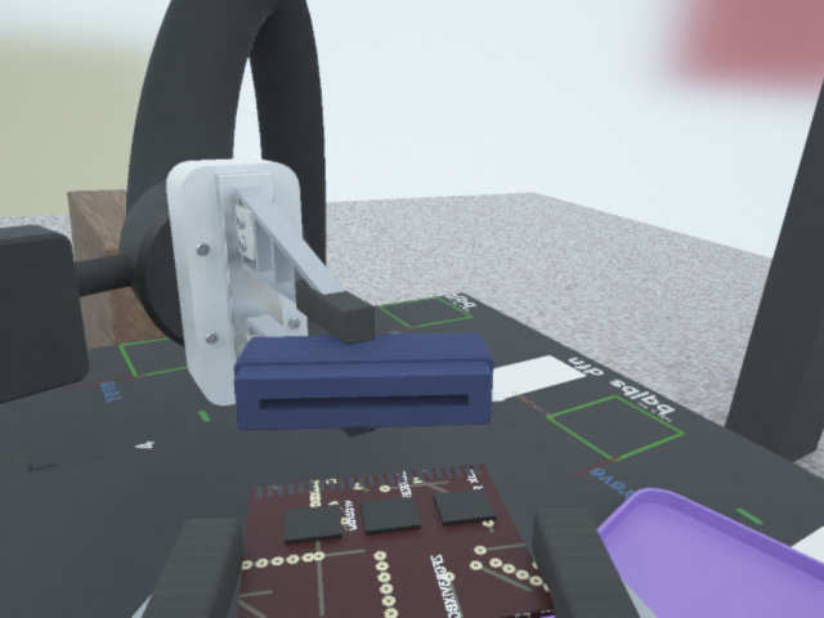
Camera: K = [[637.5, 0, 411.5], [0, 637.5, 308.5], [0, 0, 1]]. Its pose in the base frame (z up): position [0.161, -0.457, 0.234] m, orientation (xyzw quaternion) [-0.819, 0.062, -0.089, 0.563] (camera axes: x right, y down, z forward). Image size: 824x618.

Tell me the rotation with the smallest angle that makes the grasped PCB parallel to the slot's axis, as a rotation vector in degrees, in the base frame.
[-1, 0, -8]
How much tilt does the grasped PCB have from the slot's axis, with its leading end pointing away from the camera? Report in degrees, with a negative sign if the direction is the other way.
-1
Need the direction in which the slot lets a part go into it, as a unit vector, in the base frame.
[0.16, 0.99, -0.05]
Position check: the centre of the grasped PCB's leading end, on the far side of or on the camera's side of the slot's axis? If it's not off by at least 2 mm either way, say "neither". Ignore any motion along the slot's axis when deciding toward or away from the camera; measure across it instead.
Far side
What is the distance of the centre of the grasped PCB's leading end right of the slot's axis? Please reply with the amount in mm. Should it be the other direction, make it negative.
+2.0
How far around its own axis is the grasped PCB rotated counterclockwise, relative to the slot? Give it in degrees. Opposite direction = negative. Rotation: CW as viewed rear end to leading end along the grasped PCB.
0
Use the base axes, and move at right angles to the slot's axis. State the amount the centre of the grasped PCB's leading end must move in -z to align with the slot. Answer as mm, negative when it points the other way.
-6.6
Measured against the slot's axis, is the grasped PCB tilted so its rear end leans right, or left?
Right
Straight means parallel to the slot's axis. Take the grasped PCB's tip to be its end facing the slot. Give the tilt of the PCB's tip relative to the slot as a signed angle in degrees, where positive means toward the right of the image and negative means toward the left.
-8°
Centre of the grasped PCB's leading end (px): (370, 477)
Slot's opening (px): (364, 402)
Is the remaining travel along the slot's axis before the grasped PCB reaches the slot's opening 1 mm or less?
No
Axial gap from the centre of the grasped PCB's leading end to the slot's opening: 21.3 mm
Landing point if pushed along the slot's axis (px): (372, 428)
